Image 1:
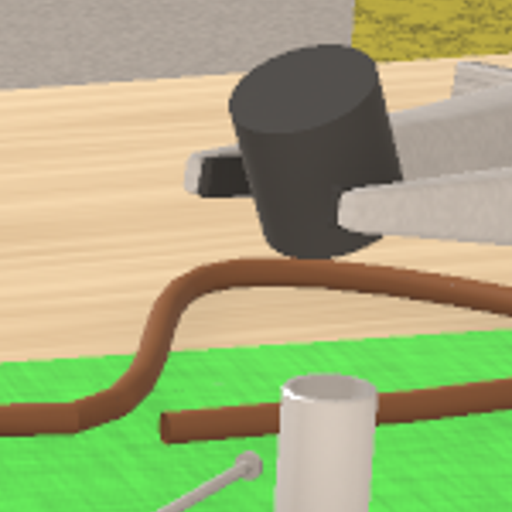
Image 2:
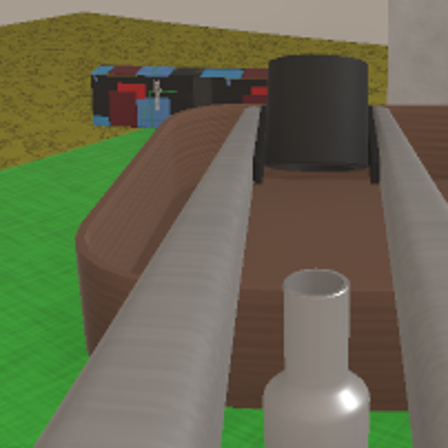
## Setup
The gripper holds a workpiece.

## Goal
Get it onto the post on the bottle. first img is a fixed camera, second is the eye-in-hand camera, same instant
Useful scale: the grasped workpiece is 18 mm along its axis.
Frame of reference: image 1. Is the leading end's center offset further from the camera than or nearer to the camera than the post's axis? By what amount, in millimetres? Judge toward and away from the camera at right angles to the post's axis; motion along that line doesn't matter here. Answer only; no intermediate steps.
1 mm nearer
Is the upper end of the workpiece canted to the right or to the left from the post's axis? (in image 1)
left
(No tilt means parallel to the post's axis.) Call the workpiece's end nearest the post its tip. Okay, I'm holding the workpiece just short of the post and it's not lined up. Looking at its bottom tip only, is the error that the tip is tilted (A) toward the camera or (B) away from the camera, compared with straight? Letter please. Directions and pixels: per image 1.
B
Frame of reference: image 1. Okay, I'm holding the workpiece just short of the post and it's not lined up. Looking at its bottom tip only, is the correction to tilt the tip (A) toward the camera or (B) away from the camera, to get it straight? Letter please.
A
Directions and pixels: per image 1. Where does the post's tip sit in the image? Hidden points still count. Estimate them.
[329, 387]
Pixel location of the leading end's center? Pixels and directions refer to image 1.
[335, 216]
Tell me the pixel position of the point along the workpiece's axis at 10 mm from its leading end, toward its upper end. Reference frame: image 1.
[317, 146]
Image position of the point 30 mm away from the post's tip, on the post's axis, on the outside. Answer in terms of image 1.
[346, 141]
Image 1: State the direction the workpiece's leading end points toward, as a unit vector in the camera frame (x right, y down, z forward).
[0.30, 0.69, 0.66]
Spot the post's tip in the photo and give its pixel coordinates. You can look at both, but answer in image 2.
[316, 282]
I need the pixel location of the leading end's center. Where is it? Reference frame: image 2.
[316, 168]
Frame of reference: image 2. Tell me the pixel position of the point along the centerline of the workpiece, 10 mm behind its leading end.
[317, 110]
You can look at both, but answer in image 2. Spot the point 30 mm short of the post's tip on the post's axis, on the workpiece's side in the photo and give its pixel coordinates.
[316, 122]
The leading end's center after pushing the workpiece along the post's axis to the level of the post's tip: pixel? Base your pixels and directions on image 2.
[316, 278]
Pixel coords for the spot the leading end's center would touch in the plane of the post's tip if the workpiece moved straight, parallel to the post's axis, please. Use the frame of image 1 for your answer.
[323, 390]
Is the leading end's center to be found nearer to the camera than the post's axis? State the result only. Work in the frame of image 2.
no
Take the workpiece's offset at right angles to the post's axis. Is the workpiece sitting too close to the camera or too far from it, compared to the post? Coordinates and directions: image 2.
Too far
